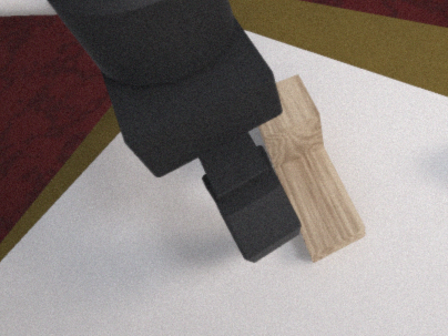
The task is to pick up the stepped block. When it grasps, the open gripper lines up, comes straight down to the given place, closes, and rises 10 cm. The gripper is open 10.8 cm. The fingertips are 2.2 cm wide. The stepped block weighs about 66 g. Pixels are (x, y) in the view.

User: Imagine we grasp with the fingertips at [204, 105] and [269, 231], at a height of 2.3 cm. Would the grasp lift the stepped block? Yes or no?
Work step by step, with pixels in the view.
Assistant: Way in: clear.
Between the pads: nothing. They close 1.0 cm to the side of it.
Answer: No
